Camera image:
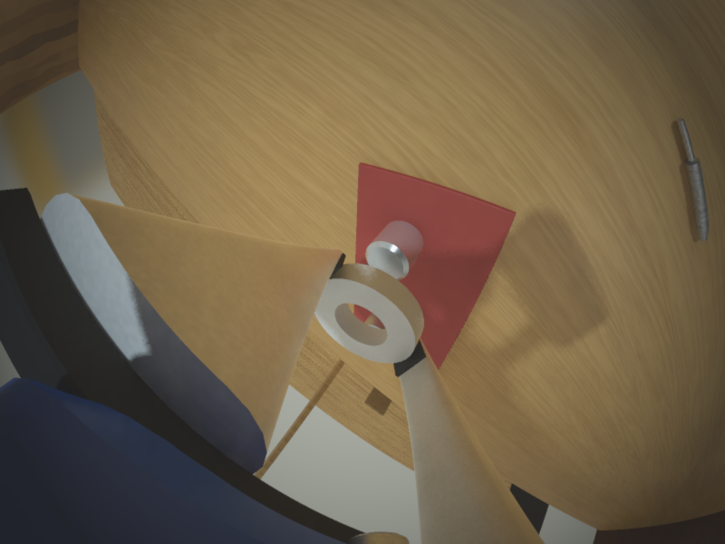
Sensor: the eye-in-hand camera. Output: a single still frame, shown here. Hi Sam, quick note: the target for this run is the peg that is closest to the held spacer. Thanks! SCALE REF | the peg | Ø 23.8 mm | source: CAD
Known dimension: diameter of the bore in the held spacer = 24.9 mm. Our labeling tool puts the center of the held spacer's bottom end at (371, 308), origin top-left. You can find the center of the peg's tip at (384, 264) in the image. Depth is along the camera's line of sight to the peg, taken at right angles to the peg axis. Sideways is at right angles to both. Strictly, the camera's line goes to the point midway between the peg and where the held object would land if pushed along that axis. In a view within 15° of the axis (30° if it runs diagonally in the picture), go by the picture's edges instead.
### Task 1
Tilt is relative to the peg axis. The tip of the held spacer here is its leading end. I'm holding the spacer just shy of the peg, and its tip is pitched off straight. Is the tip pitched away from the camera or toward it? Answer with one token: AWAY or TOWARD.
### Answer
AWAY
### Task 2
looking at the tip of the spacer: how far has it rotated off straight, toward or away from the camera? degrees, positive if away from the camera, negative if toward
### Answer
+2.5°
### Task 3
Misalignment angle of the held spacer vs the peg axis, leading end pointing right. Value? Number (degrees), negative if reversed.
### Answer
-0.6
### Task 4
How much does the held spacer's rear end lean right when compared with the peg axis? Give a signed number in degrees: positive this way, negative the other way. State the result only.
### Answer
0.6
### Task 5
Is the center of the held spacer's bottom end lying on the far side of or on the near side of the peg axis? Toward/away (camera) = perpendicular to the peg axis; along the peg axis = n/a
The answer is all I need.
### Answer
Far side
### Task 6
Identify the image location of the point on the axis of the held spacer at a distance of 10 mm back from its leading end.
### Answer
(360, 324)
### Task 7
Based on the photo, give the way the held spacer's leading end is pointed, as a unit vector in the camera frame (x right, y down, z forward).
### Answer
[0.47, -0.58, 0.67]
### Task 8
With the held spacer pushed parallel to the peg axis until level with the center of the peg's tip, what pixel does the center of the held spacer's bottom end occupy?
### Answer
(394, 275)
